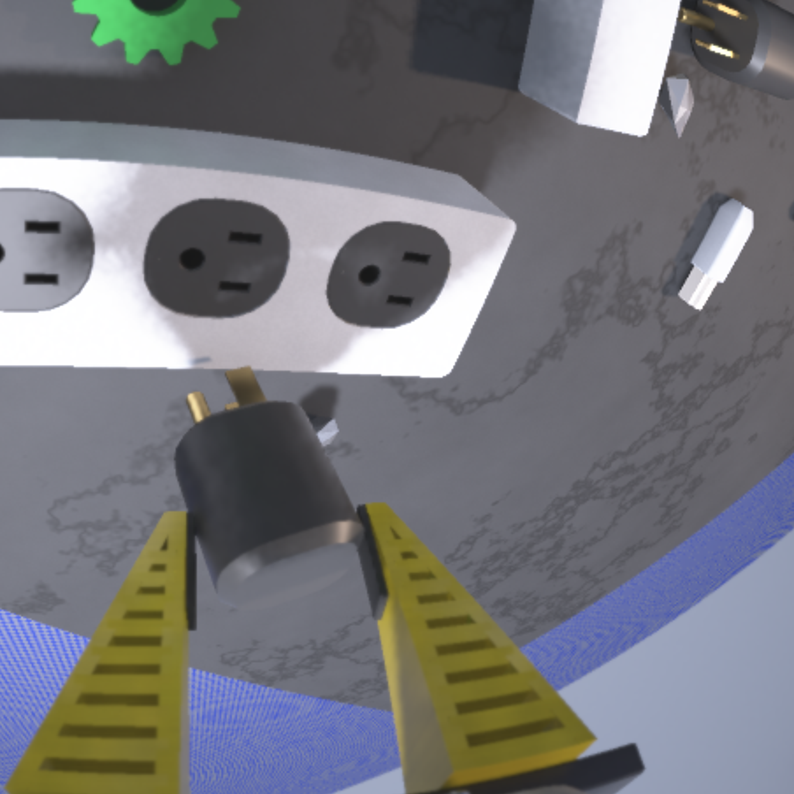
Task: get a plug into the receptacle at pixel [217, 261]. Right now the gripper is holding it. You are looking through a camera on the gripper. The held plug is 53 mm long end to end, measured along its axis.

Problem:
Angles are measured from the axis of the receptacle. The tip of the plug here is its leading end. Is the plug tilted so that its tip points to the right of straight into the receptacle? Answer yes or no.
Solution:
no
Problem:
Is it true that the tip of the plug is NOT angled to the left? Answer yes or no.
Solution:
no
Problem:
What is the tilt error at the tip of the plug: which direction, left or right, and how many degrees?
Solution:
Left, 6°
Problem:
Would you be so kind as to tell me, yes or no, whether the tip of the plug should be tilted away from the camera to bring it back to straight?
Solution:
Yes
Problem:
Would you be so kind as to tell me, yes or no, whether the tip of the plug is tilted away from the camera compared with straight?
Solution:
No
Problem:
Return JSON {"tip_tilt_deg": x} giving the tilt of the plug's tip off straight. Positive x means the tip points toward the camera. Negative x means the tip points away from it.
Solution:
{"tip_tilt_deg": 9}
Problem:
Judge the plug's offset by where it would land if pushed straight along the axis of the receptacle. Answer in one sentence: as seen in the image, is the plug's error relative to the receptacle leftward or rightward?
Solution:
Its error is leftward.
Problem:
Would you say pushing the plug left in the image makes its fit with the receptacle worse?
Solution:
Yes
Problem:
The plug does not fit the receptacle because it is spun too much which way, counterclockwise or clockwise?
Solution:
counterclockwise
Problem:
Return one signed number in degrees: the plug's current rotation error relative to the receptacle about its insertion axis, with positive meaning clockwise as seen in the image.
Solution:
-12
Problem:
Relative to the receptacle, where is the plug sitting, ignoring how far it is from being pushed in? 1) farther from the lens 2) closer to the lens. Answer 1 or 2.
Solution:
1
